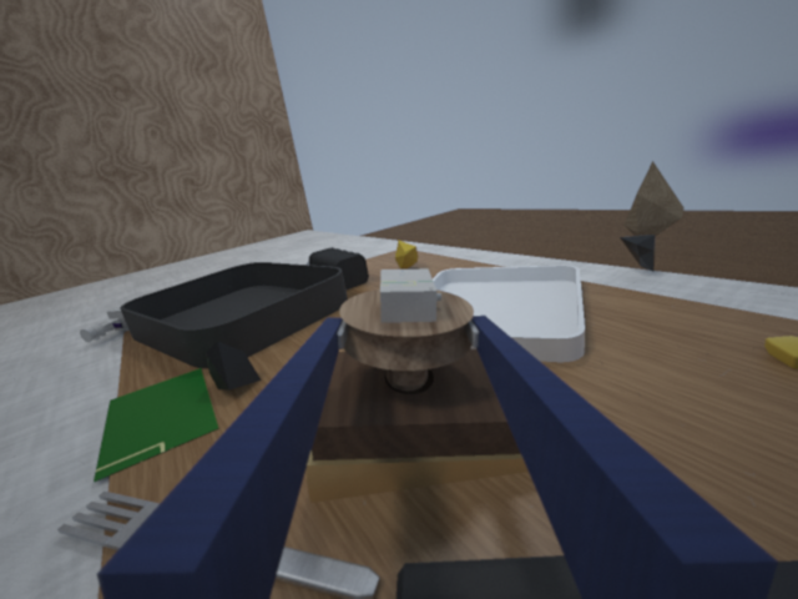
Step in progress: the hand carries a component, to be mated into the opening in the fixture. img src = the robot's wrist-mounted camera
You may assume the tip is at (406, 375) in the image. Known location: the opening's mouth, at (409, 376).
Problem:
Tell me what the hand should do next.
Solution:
It's lined up and straight, so slide it straight in.
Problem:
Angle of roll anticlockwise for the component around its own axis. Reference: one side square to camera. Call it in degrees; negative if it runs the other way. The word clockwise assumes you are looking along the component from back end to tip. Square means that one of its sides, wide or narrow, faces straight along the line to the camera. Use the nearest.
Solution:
3
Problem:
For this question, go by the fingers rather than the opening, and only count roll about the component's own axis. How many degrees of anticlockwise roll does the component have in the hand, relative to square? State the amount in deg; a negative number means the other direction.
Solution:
1
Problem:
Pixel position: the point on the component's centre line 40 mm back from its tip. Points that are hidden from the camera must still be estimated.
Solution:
(406, 289)
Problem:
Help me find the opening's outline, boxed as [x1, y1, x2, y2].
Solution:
[384, 360, 434, 394]
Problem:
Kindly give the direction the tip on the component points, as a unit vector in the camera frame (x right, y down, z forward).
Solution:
[0.01, 0.94, 0.34]
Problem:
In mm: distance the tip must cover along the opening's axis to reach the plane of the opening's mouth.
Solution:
0.2 mm
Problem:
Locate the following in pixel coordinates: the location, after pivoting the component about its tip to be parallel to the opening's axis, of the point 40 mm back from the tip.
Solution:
(406, 289)
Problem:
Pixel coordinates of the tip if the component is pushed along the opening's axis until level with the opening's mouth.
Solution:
(406, 376)
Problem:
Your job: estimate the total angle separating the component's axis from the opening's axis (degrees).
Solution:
0°
